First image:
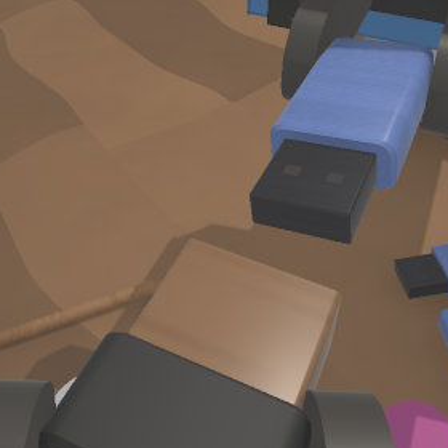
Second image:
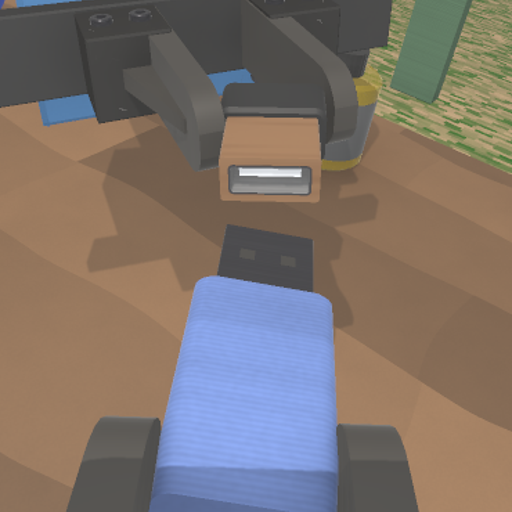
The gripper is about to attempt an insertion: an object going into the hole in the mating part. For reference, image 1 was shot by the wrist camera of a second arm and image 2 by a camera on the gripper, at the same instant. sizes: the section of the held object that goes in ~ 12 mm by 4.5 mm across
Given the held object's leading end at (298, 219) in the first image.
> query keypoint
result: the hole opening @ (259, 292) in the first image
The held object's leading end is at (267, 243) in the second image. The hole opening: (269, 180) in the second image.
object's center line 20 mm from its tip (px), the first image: (347, 124)
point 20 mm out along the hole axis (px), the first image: (317, 173)
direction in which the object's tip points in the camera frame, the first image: [-0.44, 0.48, -0.76]
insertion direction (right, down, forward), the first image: [-0.41, 0.47, -0.78]
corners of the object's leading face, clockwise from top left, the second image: (226, 222), (313, 238), (306, 263), (222, 248)
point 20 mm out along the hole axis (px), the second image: (265, 268)
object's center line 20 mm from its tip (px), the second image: (256, 357)
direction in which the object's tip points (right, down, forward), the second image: [0.05, -0.52, 0.85]
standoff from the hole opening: 13.1 mm
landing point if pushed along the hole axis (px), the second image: (270, 188)
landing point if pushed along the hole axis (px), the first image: (257, 303)
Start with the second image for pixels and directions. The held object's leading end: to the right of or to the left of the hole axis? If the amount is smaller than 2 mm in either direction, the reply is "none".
none
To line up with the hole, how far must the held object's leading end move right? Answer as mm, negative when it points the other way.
-0.1
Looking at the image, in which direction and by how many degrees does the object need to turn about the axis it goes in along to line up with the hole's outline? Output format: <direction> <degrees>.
counterclockwise 10
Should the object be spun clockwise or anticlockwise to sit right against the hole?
anticlockwise
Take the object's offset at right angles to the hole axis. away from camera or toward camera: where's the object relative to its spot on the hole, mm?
away from camera, 1.6 mm
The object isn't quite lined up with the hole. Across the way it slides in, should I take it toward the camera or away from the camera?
toward
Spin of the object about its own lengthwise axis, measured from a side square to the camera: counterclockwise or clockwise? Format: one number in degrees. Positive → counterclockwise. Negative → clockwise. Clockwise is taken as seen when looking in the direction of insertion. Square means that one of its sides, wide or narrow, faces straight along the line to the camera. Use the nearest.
-6
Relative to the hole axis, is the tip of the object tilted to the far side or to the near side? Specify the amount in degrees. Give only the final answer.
1° to the far side
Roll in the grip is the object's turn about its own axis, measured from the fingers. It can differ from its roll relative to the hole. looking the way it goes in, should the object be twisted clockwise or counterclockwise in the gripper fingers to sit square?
counterclockwise
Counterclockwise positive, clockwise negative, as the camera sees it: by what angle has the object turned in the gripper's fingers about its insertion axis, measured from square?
-8°
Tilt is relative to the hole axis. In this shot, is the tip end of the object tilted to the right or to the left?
It's tilted to the right.
